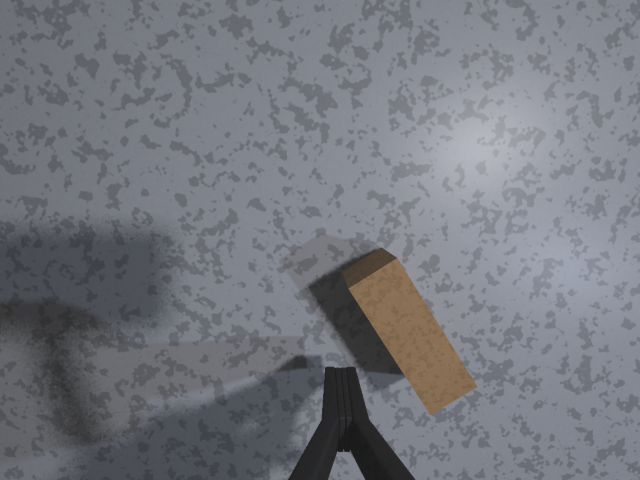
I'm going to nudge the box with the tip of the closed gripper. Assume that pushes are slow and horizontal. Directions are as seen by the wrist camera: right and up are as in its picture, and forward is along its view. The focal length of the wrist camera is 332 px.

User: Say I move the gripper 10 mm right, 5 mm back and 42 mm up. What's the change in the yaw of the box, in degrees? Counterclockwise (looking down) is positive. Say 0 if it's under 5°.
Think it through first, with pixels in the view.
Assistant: The push goes from [339, 382] to [364, 288].
In the view, it goes mostly up.
The center of mass is at [403, 324]. Projected to the push's height, it's at [408, 331].
The push's line passes left of the center of mass.
Pushing up, left of the center of mass, turns it clockwise.
Answer: -20

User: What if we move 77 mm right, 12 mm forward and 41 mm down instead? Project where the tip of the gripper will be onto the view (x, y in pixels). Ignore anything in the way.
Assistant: [500, 457]

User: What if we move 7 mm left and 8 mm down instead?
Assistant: [323, 399]

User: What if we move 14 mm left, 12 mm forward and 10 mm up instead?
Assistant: [308, 349]
